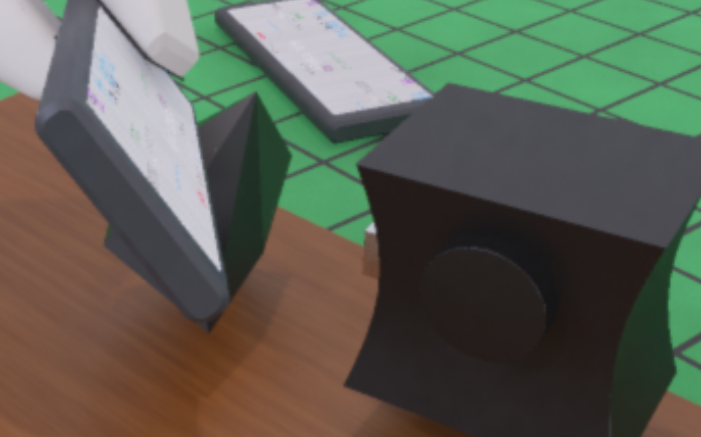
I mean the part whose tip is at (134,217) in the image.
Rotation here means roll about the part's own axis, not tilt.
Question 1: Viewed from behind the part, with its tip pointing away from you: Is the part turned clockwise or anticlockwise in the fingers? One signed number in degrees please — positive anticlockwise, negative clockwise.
9
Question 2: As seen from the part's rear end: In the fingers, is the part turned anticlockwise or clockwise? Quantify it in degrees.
9° anticlockwise
